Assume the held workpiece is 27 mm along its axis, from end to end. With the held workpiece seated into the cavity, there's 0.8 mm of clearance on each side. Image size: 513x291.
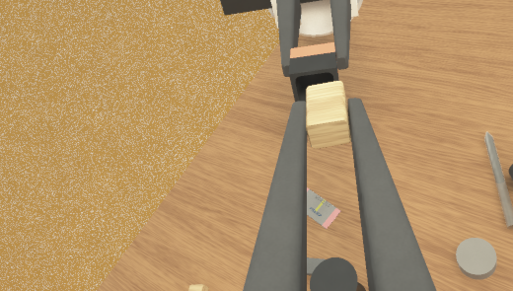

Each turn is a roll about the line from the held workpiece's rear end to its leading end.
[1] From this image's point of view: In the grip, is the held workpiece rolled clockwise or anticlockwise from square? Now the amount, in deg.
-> 8 degrees anticlockwise

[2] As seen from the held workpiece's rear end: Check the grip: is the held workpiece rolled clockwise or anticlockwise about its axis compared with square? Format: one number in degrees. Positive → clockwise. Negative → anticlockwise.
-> -8

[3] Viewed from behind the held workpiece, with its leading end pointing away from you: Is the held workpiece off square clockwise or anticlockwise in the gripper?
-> anticlockwise

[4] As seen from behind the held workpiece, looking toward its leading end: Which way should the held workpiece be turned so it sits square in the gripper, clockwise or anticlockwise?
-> clockwise
